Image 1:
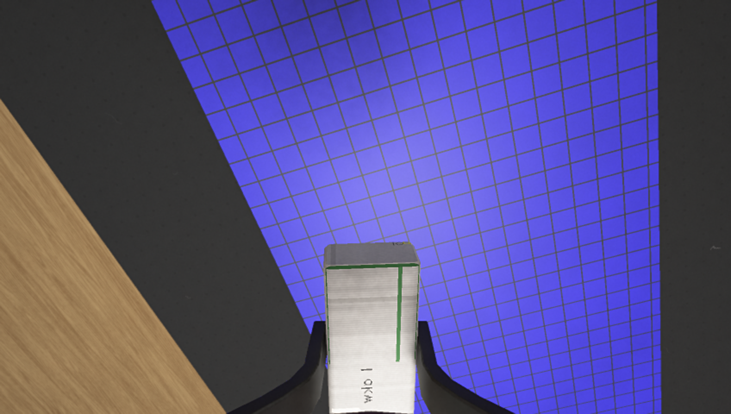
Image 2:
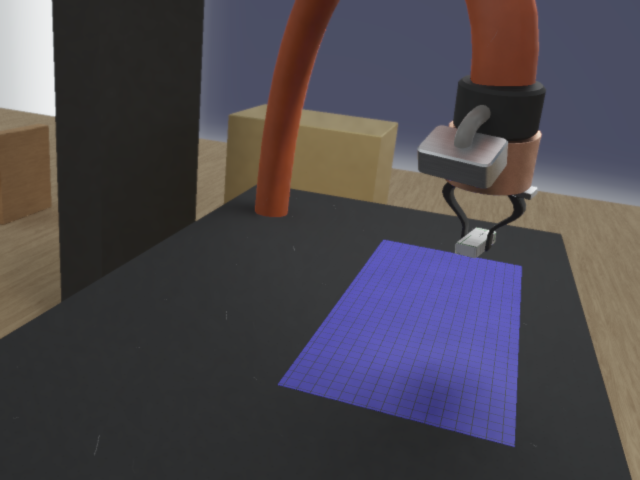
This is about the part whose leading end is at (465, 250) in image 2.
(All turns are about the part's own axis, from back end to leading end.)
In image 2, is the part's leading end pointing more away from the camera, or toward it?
toward
